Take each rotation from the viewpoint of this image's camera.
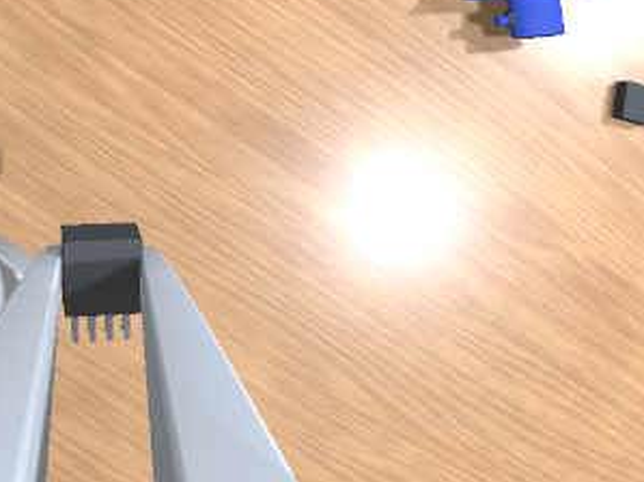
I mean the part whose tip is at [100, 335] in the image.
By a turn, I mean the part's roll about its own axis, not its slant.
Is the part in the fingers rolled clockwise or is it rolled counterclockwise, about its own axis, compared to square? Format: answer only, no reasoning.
counterclockwise
